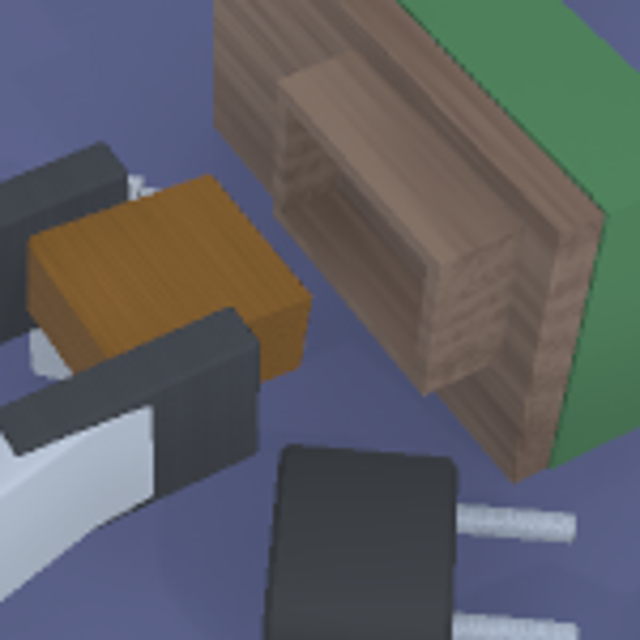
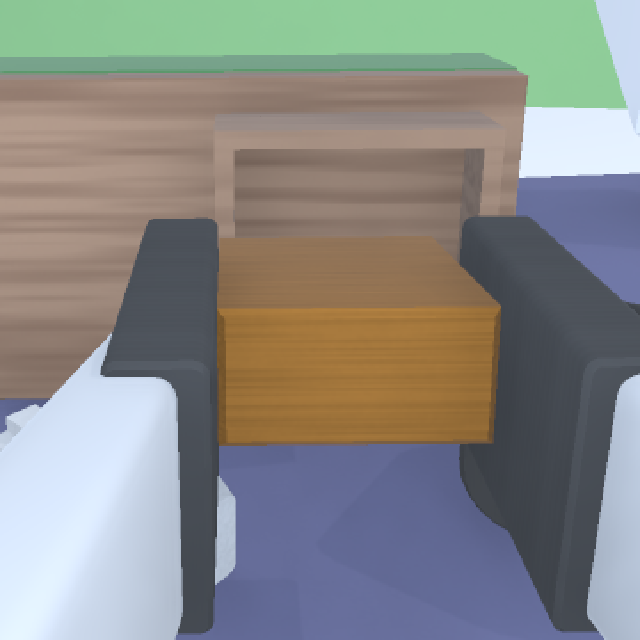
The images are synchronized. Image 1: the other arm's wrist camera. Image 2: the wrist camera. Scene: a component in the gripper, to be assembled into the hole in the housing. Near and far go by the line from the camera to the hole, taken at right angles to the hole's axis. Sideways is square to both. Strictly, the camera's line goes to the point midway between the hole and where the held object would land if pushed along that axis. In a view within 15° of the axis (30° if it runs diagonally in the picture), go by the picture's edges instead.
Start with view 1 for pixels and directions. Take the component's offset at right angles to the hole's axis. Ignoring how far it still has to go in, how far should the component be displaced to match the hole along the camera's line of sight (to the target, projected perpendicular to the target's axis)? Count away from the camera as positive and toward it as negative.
-8 mm
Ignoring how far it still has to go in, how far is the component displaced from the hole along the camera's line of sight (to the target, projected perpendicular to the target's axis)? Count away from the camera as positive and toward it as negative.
+8 mm
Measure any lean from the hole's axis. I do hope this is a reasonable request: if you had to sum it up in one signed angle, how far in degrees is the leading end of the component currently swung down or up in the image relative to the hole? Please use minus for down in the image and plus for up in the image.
-2.9°
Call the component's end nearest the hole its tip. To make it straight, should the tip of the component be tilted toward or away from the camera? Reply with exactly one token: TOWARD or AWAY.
TOWARD
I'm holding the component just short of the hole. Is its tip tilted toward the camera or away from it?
Away from the camera.
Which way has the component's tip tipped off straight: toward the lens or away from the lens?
Away from the lens, by 4.5°.
